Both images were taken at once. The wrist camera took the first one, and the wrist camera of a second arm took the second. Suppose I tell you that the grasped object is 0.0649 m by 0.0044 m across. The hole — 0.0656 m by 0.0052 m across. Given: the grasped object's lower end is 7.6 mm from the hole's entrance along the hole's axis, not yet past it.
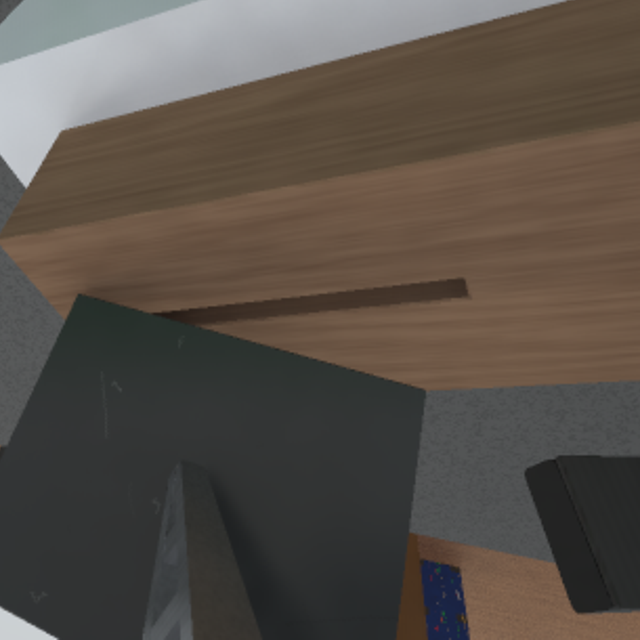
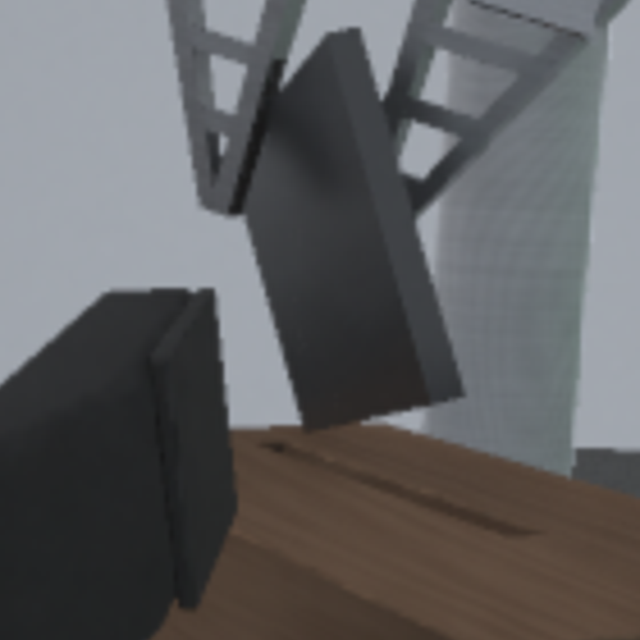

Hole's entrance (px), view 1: [280, 308]
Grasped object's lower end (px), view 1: [234, 339]
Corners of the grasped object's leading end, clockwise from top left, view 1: [78, 293], [426, 389], [424, 396], [87, 301]
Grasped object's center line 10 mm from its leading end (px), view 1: [217, 397]
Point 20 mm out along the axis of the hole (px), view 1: [272, 414]
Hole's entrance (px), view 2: [380, 482]
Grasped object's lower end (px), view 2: [373, 417]
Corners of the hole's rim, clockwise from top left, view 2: [254, 442], [284, 441], [544, 533], [508, 536]
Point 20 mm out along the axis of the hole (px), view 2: [388, 335]
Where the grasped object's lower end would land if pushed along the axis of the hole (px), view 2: [370, 471]
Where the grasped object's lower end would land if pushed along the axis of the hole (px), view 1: [239, 303]
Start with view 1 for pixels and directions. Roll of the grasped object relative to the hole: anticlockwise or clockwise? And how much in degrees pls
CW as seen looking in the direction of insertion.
13.6 deg clockwise
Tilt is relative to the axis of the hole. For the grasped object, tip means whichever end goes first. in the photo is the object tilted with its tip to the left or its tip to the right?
right
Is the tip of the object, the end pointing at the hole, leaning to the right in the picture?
Yes
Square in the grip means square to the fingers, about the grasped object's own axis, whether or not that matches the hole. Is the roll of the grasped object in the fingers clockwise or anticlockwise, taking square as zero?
Anticlockwise
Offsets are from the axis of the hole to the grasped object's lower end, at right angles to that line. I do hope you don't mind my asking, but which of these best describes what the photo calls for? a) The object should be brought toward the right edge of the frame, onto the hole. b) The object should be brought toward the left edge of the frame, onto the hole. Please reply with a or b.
a
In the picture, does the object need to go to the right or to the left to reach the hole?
It needs to go to the right.
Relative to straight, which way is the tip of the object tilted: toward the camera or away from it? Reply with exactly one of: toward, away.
toward
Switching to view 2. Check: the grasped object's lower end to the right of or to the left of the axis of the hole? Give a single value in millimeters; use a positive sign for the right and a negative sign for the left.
-1.4
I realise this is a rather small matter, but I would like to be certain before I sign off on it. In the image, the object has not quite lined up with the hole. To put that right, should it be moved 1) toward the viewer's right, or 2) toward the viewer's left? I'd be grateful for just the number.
1
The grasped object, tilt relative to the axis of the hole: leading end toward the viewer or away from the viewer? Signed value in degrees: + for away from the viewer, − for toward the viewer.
-7.3
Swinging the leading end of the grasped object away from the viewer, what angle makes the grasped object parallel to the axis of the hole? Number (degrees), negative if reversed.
7.3
